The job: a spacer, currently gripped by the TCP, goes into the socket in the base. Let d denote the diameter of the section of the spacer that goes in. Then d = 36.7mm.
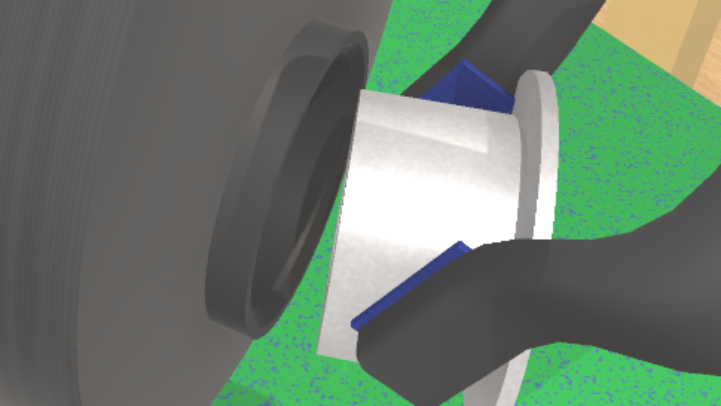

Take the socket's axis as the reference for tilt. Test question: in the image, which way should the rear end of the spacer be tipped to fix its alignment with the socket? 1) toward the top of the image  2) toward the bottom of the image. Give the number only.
2

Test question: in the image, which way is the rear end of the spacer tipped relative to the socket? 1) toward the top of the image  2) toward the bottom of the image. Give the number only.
1

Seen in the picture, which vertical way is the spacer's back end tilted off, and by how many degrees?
Up, 10°

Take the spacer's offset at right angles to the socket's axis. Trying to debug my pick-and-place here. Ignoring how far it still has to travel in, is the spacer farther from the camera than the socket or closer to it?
Farther

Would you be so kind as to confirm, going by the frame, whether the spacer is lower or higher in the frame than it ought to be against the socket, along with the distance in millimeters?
Lower, 3 mm

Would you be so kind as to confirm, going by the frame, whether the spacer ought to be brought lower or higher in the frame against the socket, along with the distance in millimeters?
Higher, 3 mm

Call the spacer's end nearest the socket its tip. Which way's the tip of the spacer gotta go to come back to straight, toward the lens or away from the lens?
Away
